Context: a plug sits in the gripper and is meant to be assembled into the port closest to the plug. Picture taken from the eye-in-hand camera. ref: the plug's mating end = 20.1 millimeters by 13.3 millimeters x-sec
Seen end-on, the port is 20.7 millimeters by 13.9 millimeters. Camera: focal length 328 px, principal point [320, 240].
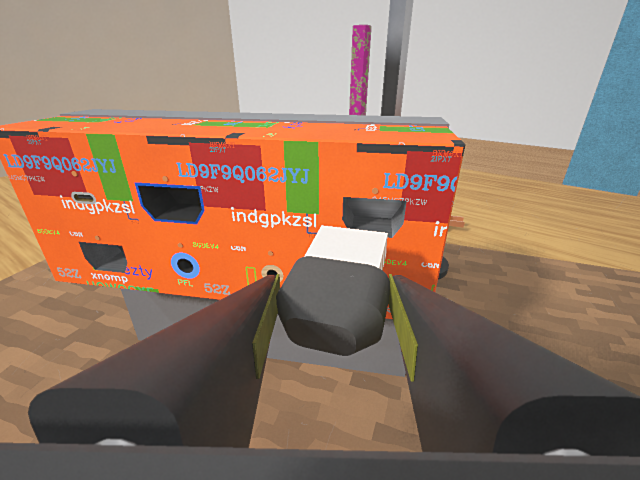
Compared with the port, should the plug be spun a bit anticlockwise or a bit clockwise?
clockwise

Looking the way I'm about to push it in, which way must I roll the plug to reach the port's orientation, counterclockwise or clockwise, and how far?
Clockwise, 2°.

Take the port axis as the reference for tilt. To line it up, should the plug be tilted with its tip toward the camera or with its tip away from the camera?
Tilt it 8° with its tip away from the camera.

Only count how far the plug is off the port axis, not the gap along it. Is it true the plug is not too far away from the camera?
No

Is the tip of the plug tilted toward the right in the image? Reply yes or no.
yes

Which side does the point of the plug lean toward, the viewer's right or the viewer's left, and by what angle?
The viewer's right, 7°

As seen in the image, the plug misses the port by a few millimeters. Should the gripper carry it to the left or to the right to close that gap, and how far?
To the right, 4.9 mm
